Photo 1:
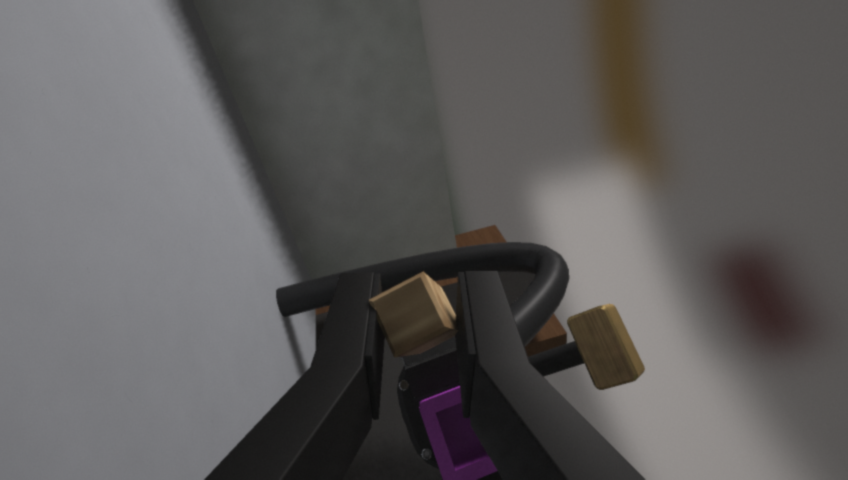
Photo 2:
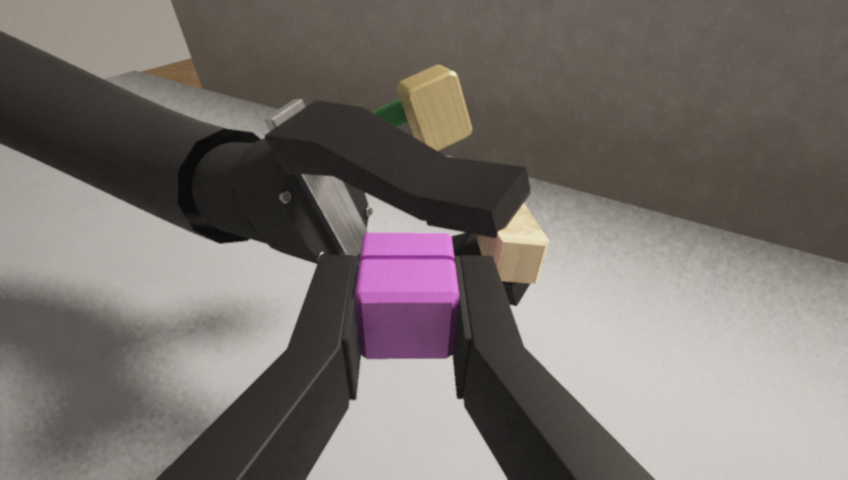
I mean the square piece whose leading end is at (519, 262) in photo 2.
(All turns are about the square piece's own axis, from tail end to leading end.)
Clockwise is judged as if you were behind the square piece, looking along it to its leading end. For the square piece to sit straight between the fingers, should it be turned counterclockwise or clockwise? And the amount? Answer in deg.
clockwise, 25°
